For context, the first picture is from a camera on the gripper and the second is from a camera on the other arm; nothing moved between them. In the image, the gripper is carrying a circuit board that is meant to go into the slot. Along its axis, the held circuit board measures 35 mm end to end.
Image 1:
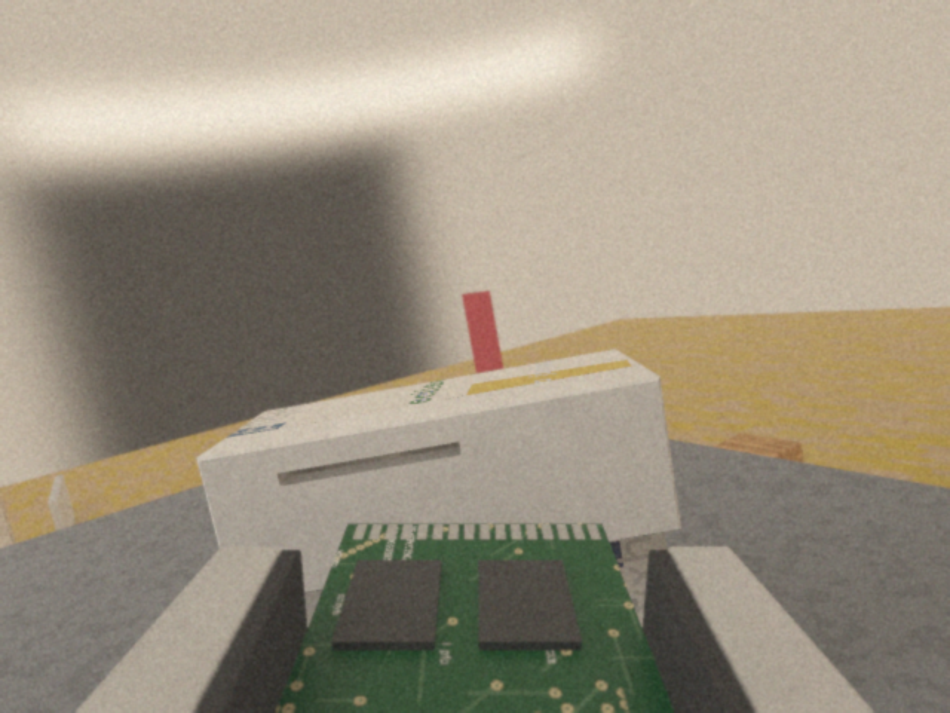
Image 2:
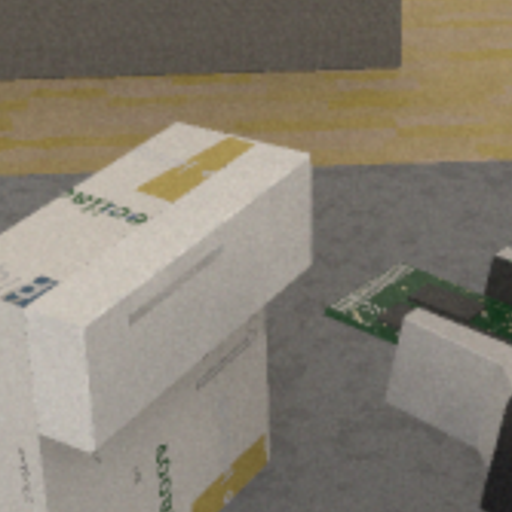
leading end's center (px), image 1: (475, 528)
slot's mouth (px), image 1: (368, 464)
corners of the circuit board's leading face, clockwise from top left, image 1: (348, 522), (601, 522), (601, 533), (348, 533)
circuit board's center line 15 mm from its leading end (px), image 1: (475, 600)
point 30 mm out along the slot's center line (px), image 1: (330, 533)
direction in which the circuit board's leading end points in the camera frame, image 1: [0.00, -0.26, 0.97]
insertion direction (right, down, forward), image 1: [0.01, -0.14, 0.99]
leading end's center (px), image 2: (363, 287)
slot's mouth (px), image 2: (177, 283)
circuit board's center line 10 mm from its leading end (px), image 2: (405, 304)
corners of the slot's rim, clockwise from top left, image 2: (128, 316), (222, 243), (223, 253), (128, 327)
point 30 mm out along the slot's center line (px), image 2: (302, 321)
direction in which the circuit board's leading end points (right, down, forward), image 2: [-0.83, -0.33, 0.44]
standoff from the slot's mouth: 32.8 mm
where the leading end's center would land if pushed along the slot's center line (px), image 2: (229, 249)
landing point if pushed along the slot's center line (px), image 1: (475, 453)
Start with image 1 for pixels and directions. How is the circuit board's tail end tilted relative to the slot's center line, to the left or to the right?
right
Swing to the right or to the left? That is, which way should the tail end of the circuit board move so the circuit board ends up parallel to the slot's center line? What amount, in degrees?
2 degrees left
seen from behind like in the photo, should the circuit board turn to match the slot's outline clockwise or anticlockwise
anticlockwise
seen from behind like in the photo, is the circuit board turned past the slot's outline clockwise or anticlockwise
clockwise
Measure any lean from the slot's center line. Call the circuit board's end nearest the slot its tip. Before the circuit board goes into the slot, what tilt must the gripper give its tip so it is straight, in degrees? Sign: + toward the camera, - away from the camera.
-6°
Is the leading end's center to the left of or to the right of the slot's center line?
right
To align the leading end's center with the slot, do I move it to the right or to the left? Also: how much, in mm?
18.5 mm left
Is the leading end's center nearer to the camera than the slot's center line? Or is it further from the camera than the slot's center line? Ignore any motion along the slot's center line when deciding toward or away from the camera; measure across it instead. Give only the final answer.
nearer
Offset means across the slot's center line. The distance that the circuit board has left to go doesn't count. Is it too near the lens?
Yes
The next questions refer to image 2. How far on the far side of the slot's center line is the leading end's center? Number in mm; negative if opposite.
17.2
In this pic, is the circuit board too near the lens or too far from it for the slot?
Too far
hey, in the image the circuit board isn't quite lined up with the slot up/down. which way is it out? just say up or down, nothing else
up
